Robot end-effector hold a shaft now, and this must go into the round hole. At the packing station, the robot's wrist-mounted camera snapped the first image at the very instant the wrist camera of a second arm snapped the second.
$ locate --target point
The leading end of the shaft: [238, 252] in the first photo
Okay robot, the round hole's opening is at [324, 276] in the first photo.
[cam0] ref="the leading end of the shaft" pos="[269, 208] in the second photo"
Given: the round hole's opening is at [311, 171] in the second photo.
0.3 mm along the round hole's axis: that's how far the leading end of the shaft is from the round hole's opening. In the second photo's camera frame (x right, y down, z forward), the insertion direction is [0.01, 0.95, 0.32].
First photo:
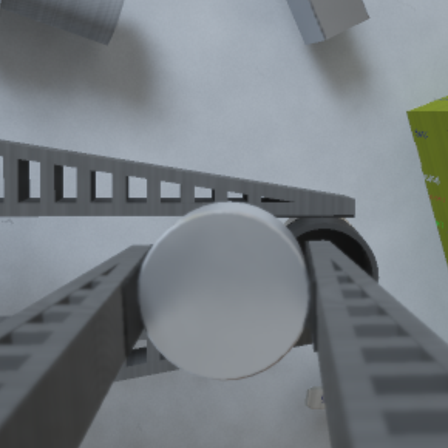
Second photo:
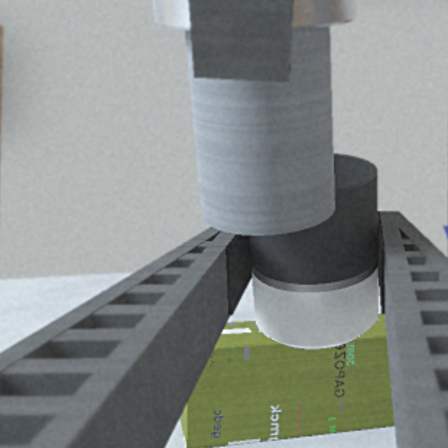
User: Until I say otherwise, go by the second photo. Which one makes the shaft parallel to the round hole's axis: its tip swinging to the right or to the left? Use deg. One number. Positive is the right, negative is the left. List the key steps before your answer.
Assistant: Tip at [269, 208]
20 mm back along its center line: [262, 100]
If it were straight, that would be at [262, 100]
The difference has a component of 0.0 px to the left
At about 5.89 px/mm, that's 0.0 / 5.89 = 0.0 mm
Its back end leans asin(0.0 / 20) = 0° that way
So: 0
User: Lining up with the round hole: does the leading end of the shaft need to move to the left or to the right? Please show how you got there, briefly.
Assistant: Tip at [269, 208], round hole at [311, 171]
Gap along the axis ≈ 0.3 mm
Pushed straight in, it lands at [269, 210]
Its miss has a component of 43.8 px to the left
Scale that way ≈ 5.1 px/mm
Offset = 43.8 / 5.1 = 8.6 mm
So: Right
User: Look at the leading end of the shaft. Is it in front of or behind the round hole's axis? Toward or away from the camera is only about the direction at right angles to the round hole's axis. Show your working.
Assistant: The second photo: tip at [269, 208], round hole at [311, 171]
The first photo: tip at [238, 252], round hole at [324, 276]
Let g be the gap along the axis, d the offset away from the second photo's camera, and s the offset to the right in the second photo
s ≈ -8.6 mm
In the second photo it looks -6.5 mm out along the axis: 0.95 g + 0.31 d + 0.01 s = -6.5
In the first photo it looks -19.0 mm across the axis (right is positive): 0.98 d - 0.22 s = -19.0
Solving: g = 0.2 mm, d = -21.3 mm
So: In front
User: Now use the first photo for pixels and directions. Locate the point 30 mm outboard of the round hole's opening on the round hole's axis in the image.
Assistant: [333, 304]
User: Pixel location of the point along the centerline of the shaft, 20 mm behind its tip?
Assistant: [233, 266]
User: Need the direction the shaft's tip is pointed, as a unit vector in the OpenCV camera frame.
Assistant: [0.01, -0.07, 1.00]
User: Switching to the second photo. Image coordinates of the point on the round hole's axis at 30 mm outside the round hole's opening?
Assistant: [306, 27]
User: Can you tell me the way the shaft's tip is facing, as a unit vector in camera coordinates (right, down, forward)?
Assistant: [0.01, 0.95, 0.32]
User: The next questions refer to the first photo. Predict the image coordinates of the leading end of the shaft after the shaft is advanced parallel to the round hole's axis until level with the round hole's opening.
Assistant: [238, 252]
